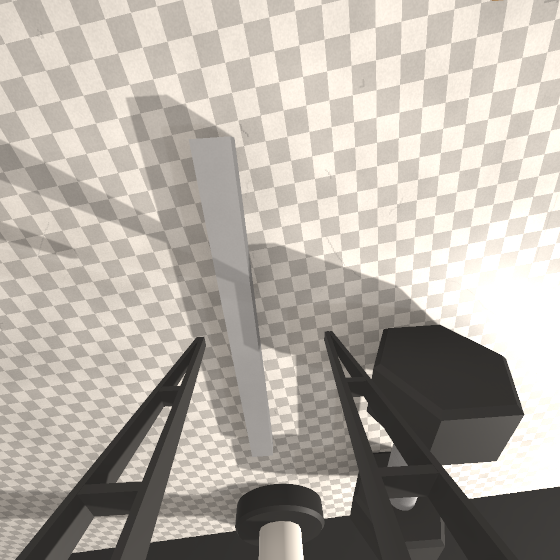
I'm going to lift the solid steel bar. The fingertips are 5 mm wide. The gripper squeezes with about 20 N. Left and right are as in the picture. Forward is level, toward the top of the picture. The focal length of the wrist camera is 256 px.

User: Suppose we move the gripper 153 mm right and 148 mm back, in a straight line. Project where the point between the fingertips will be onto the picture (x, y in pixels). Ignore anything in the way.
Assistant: (469, 484)

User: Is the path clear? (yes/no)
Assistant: no
